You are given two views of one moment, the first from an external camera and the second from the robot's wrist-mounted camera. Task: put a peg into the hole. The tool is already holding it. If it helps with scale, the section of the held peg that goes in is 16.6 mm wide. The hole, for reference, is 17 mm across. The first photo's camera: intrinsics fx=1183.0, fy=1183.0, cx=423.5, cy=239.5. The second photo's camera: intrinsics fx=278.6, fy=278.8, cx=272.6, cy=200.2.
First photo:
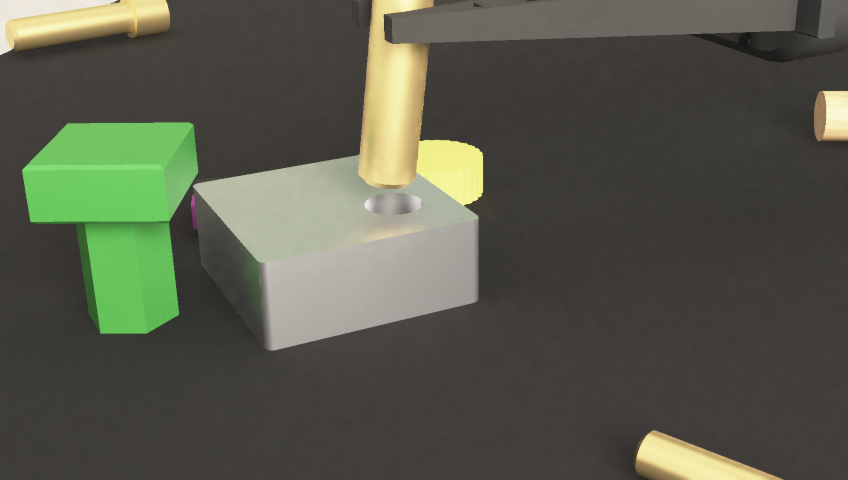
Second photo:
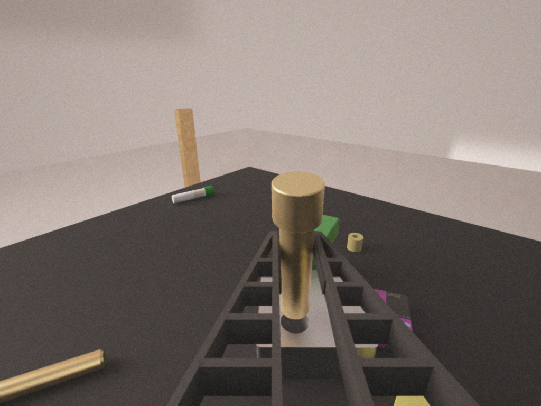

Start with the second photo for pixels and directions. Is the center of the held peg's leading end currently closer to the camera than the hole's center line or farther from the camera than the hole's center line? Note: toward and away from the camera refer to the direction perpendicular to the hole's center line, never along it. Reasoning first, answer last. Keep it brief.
The second photo: bottom at [294, 309], hole at [294, 321]
The first photo: bottom at [386, 181], hole at [393, 203]
Let g be the gap along the axis, d the offset away from the second photo's camera, and s the offset to the right in the second photo
s ≈ -0.3 mm
In the second photo it looks 6.5 mm out along the axis: 0.68 g + 0.73 d = 6.5
In the first photo it looks 6.4 mm out along the axis: 0.93 g - 0.12 d + 0.35 s = 6.4
Solving: g = 7.3 mm, d = 2.1 mm
=> farther
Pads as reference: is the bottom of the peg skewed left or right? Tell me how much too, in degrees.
right, 1 degree
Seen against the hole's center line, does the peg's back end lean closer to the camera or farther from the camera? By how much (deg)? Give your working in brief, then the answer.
If it were straight, the peg would be seen about 45° from end-on
It's seen about 38° from end-on
Its back end leans 45 - 38 = 7° closer to the camera, so its bottom points farther from the camera
=> closer, 7 degrees
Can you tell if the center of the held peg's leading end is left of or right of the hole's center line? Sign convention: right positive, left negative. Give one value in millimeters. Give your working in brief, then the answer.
Bottom at [294, 309], hole at [294, 321]
Gap along the axis ≈ 7.3 mm
Pushed straight in, it lands at [294, 318]
Its miss has a component of 0.6 px left
Scale that way ≈ 1.7 px/mm
Offset = 0.6 / 1.7 = 0.4 mm
=> -0.4
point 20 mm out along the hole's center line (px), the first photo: [391, 138]
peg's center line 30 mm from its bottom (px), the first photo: [395, 79]
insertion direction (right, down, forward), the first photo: [0.02, 0.92, 0.40]
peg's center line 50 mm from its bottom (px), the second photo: [296, 242]
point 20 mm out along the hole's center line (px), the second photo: [295, 294]
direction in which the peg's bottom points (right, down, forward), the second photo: [0.02, 0.86, 0.51]
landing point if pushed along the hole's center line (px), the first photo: [387, 205]
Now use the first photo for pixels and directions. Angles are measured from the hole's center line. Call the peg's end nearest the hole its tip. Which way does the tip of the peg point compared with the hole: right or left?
Left
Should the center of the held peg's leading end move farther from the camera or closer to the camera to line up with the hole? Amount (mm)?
farther, 1.0 mm
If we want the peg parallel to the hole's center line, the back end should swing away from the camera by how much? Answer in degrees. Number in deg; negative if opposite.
-2
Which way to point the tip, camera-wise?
Away from the camera.
